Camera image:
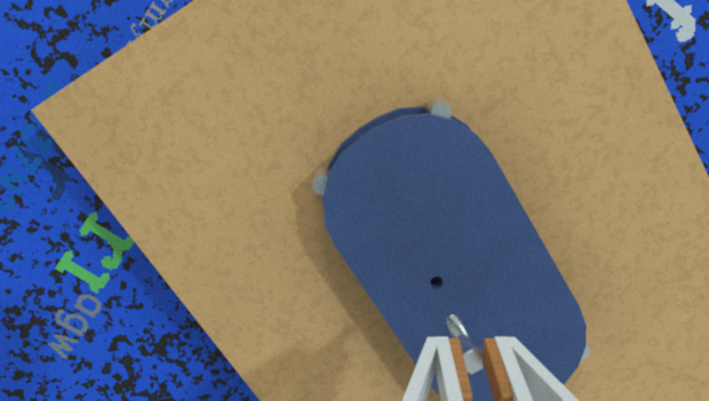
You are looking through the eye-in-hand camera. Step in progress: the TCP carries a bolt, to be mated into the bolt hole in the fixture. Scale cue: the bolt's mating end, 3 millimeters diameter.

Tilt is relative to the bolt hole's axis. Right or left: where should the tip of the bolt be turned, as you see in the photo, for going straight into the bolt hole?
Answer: right
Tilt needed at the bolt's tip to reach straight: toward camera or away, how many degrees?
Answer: Toward, 2°
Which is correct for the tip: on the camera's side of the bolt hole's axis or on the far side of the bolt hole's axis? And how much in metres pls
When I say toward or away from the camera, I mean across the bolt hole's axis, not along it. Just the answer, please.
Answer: 0.0028 m to the camera's side
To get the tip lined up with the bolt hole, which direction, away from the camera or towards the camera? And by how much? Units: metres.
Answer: 0.0028 m away
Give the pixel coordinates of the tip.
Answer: [453, 320]
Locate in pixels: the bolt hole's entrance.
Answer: [436, 282]
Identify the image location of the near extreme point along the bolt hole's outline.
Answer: [434, 276]
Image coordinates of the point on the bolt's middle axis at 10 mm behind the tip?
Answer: [463, 343]
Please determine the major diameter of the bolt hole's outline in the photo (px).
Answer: 13
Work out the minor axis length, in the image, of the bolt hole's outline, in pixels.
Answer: 12
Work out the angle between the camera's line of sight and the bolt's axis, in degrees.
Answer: 28
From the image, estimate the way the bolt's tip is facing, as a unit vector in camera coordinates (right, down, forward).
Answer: [-0.06, -0.25, 0.97]
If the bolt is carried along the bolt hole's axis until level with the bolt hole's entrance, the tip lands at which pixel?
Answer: [436, 272]
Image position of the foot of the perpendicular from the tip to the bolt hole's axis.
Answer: [453, 332]
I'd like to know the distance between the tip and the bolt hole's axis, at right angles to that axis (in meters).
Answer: 0.0029
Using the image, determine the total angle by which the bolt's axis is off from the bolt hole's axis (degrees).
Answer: 3
